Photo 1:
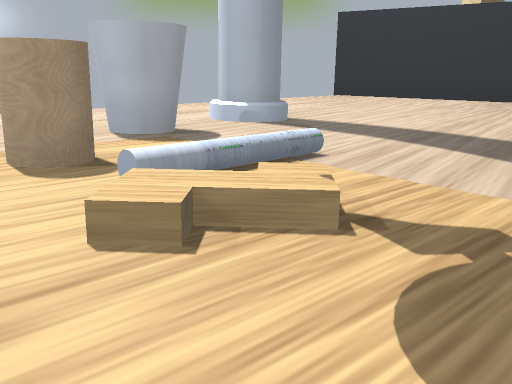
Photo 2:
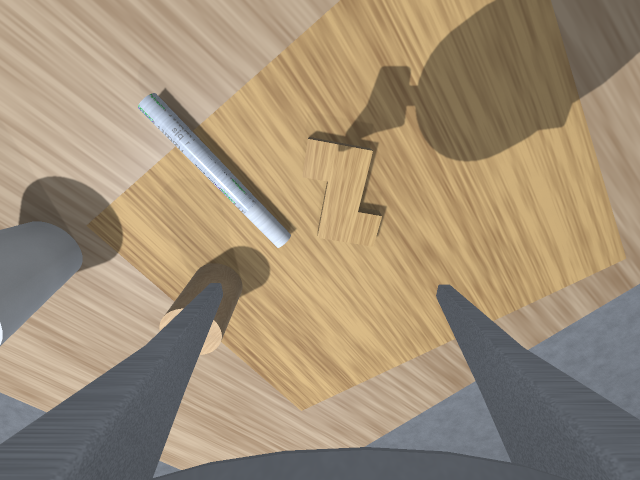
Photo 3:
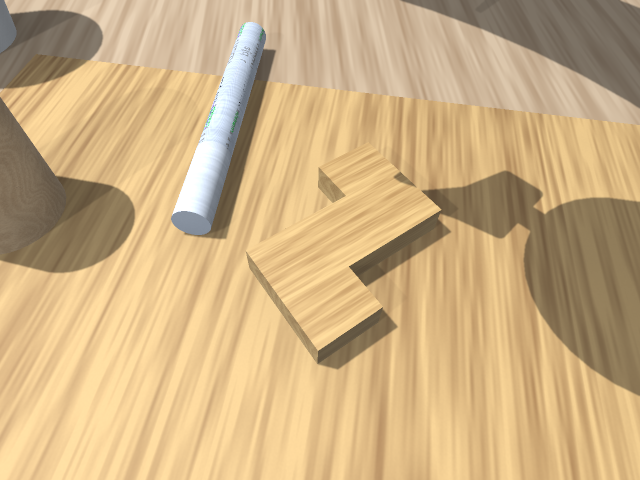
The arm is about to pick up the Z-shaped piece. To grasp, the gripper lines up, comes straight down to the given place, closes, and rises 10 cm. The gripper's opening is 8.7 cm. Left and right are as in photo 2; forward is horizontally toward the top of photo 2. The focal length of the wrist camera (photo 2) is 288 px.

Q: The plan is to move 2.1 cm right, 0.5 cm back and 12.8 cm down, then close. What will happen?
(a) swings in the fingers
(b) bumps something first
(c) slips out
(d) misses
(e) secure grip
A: e

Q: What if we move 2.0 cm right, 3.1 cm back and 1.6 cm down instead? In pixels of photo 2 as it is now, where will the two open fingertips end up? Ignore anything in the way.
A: [281, 321] and [454, 321]

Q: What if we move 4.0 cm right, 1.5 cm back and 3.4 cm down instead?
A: [321, 274] and [484, 275]

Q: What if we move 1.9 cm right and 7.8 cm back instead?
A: [281, 412] and [447, 413]

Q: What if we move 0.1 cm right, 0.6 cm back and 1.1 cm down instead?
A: [232, 285] and [427, 286]

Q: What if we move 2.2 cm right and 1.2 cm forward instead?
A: [274, 262] and [500, 263]

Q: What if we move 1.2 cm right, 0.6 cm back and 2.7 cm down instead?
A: [264, 267] and [438, 267]

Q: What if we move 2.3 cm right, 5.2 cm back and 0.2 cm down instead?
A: [285, 375] and [462, 376]

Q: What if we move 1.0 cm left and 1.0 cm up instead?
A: [186, 305] and [419, 306]
